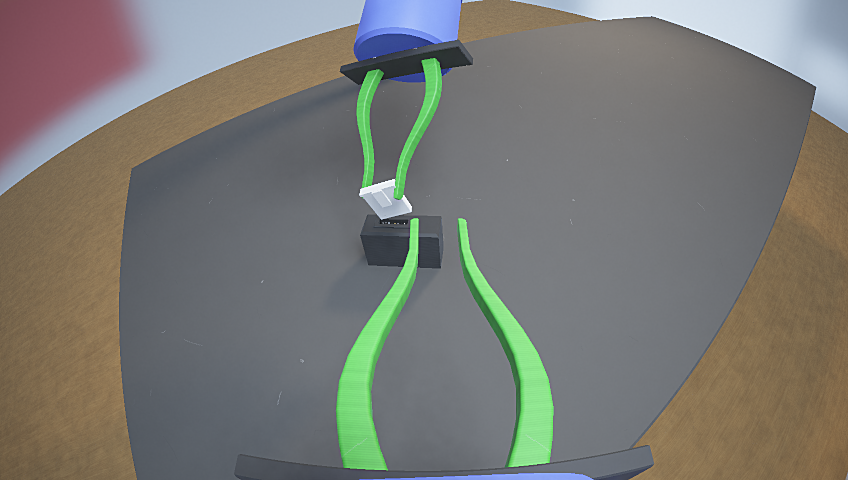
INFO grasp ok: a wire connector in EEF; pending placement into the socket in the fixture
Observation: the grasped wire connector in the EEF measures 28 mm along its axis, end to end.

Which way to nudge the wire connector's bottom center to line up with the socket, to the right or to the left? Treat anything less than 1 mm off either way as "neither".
Left

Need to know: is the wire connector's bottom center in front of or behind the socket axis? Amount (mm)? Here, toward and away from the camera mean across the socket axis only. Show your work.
Bottom at (396, 213), socket at (393, 221)
Gap along the axis ≈ 32.1 mm
Pushed straight in, it lands at (402, 246)
Its miss has a component of 26.0 px toward the viewer
Scale that way ≈ 0.89 px/mm
Offset = 26.0 / 0.89 = 29.2 mm
Answer: 29.2 mm in front

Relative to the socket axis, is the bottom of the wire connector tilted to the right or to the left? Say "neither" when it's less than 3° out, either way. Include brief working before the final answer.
Bottom at (396, 213)
20 mm back along its center line: (382, 195)
If it were straight, that would be at (392, 189)
The difference has a component of 10.5 px to the left
At about 1.56 px/mm, that's 10.5 / 1.56 = 6.7 mm
Its rear end leans asin(6.7 / 20) = 20° that way, so its bottom points to the right
Answer: Right

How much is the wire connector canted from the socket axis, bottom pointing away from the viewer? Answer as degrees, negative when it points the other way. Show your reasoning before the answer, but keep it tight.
Bottom at (396, 213)
20 mm back along its center line: (382, 195)
If it were straight, that would be at (392, 189)
The difference has a component of 2.0 px toward the viewer
At about 0.92 px/mm, that's 2.0 / 0.92 = 2.2 mm
Its rear end leans asin(2.2 / 20) = 6° that way, so its bottom points away from the viewer
Answer: 6

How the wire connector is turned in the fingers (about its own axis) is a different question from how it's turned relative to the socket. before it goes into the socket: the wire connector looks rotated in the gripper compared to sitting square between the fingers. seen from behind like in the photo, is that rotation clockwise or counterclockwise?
counterclockwise

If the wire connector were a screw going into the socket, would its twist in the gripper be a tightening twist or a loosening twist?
It would be a loosening twist of 18 degrees.

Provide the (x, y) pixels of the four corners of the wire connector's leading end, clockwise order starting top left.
(381, 214), (412, 206), (411, 212), (381, 219)

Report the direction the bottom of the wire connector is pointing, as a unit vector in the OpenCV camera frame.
[0.39, 0.54, 0.74]

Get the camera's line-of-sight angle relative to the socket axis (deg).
49

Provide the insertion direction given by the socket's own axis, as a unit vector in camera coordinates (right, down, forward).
[0.08, 0.72, 0.69]

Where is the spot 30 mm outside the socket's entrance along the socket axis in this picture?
(387, 191)

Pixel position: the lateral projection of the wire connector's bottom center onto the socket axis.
(387, 189)
